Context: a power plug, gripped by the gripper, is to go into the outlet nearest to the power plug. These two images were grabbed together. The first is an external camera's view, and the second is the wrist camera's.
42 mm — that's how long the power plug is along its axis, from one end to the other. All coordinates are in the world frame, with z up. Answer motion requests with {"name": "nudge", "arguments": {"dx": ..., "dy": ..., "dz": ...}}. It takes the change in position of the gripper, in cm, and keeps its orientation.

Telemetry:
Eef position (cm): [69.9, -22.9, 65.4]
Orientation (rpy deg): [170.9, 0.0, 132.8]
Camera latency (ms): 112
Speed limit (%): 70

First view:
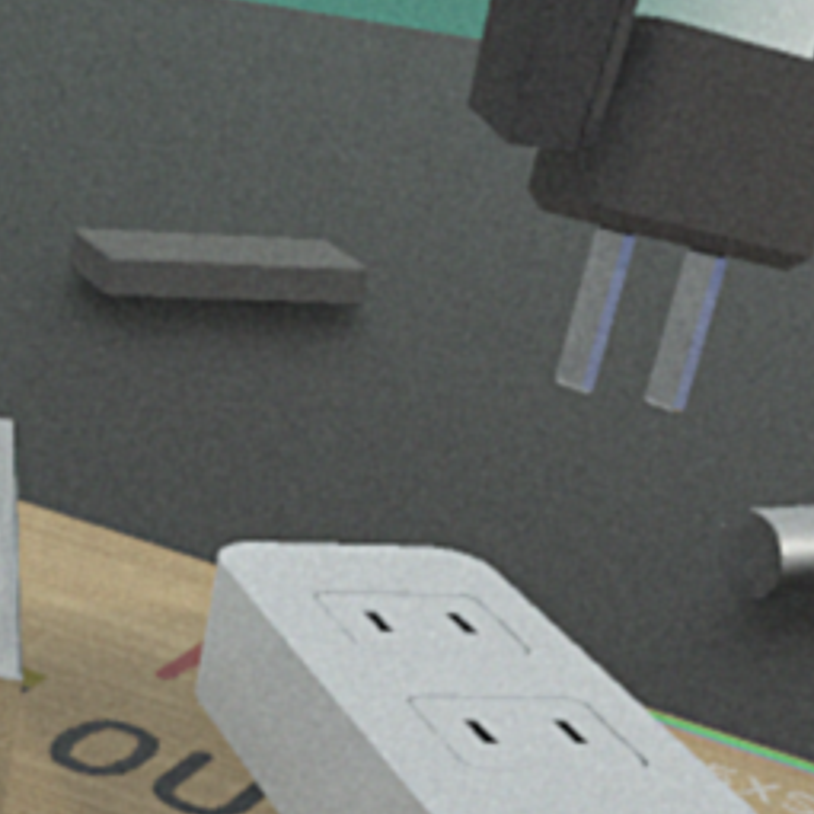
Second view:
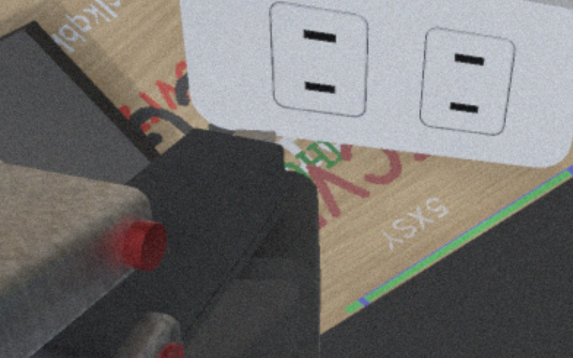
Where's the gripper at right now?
[69.9, -22.9, 65.4]
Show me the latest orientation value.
[170.9, 0.0, 132.8]
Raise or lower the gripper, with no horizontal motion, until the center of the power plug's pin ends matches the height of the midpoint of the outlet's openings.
{"name": "nudge", "arguments": {"dx": 0.0, "dy": 0.0, "dz": -4.6}}
